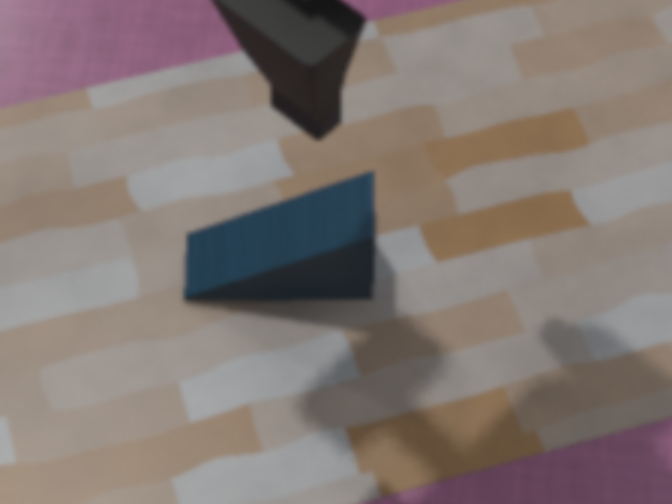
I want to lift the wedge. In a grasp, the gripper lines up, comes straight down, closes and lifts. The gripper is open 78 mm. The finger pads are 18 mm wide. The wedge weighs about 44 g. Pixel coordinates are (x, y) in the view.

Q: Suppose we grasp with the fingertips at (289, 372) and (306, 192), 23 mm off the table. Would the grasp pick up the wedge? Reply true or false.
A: true
